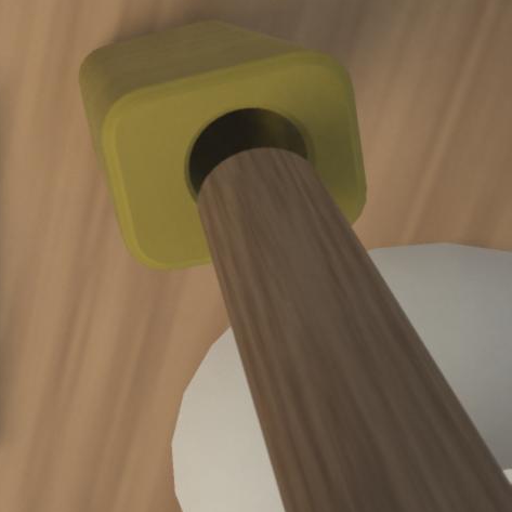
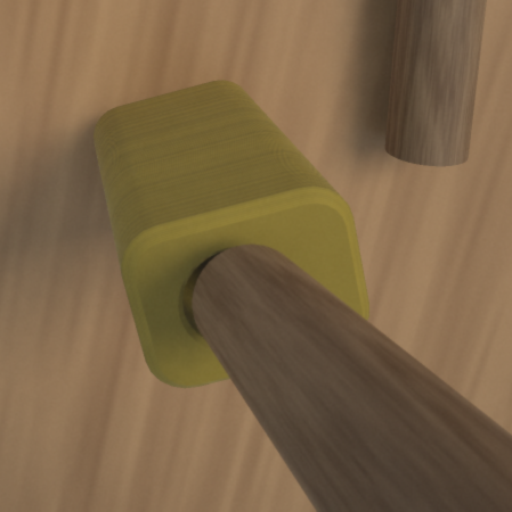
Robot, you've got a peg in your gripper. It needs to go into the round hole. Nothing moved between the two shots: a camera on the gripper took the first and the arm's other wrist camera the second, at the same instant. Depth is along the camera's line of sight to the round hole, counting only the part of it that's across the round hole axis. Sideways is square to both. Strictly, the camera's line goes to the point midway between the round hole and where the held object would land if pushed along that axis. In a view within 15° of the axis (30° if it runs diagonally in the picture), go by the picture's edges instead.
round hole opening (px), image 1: (249, 165)
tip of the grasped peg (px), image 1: (259, 201)
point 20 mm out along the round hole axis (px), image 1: (299, 212)
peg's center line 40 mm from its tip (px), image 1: (365, 441)
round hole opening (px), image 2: (238, 300)
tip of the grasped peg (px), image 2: (249, 301)
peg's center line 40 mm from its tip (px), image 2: (397, 464)
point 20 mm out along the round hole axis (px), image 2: (281, 393)
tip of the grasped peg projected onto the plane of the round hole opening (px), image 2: (239, 280)
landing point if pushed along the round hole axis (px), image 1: (247, 188)

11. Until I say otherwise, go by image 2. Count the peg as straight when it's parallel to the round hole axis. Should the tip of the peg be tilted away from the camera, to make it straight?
No

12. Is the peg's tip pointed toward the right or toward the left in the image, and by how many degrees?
Toward the left, 7°

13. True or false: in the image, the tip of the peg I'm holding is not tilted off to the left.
False

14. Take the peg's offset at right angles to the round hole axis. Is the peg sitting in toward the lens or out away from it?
in

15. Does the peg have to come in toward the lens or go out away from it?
out

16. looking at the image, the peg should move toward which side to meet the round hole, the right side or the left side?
the left side

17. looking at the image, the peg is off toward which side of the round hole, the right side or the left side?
the right side
